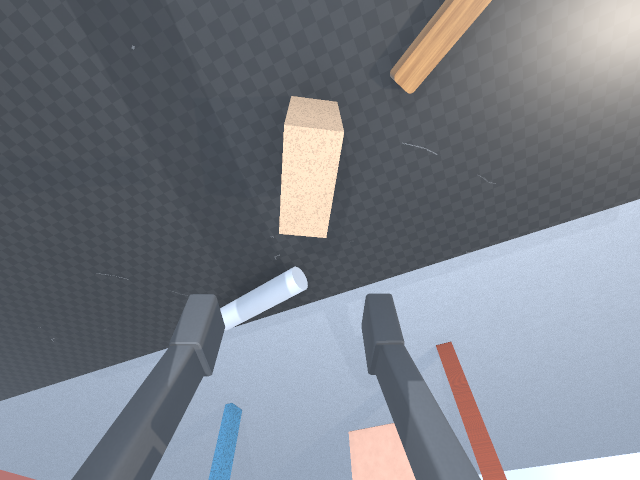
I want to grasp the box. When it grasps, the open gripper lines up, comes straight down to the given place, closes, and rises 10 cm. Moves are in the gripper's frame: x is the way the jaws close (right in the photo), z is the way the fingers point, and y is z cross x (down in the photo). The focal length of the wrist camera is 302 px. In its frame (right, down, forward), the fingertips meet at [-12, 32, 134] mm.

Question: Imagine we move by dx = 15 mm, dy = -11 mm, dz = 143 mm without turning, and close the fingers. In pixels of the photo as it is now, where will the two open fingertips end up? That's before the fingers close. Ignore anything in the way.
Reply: [281, 158] and [360, 158]

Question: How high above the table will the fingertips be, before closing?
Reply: 24 mm

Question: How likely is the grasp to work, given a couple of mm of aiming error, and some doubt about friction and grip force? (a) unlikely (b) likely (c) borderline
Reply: b

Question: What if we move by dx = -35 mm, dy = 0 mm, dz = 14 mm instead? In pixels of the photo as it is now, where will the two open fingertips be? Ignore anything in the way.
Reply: [153, 289] and [285, 288]

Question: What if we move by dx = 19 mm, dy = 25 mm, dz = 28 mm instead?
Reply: [275, 299] and [385, 299]

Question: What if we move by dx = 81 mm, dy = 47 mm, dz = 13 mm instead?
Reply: [383, 343] and [491, 343]

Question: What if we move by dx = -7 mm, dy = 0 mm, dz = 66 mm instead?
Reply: [236, 225] and [338, 225]

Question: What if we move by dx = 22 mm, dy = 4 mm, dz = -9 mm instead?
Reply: [269, 335] and [415, 334]

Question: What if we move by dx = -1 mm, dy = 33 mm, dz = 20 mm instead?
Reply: [240, 320] and [351, 320]

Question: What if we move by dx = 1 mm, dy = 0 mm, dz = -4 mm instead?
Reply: [222, 318] and [367, 317]

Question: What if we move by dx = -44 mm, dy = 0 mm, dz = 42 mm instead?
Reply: [158, 250] and [273, 250]
